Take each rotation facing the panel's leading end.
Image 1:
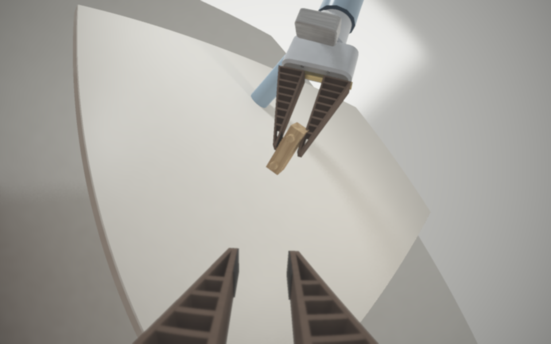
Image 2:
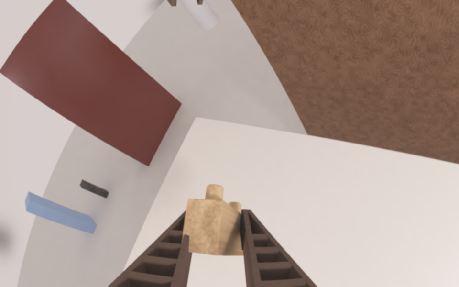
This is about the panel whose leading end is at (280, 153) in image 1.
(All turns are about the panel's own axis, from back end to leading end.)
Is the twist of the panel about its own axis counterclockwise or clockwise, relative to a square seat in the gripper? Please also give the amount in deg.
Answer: 19.1° clockwise
